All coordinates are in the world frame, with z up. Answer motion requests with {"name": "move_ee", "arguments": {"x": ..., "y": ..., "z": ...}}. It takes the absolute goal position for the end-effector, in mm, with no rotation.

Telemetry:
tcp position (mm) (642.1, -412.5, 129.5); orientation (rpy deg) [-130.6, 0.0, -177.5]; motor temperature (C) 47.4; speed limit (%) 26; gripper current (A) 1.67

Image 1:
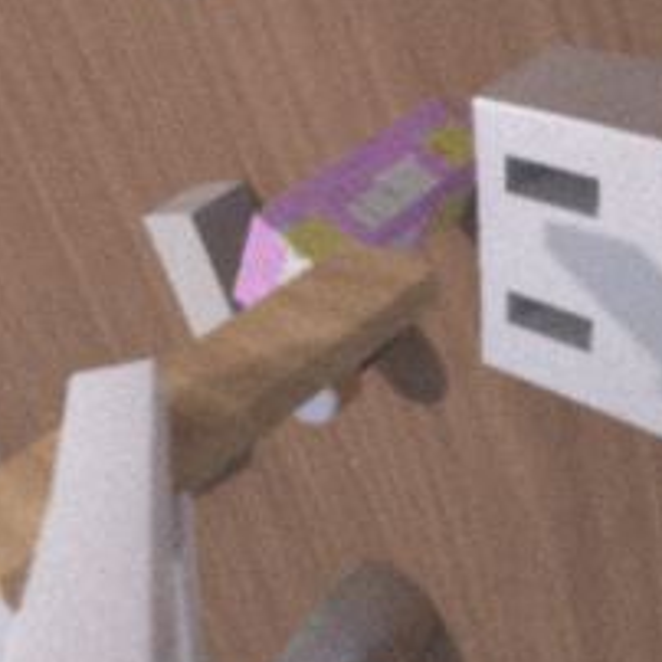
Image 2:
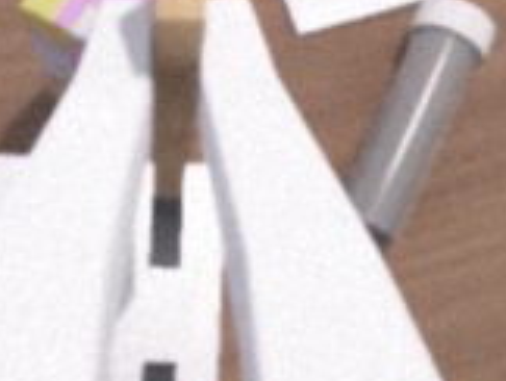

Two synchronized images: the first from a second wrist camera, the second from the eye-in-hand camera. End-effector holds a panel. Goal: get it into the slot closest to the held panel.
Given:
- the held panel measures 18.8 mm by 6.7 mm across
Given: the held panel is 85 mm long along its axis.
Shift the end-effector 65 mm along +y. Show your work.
Now at (642.1, -412.5, 129.5)
Move by (0.0, 65.0, 0.0)
x: 642.1 + 0.0 = 642.1
y: -412.5 + 65.0 = -347.5
z: 129.5 + 0.0 = 129.5
Final answer: {"name": "move_ee", "arguments": {"x": 642.1, "y": -347.5, "z": 129.5}}

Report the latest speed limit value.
26%
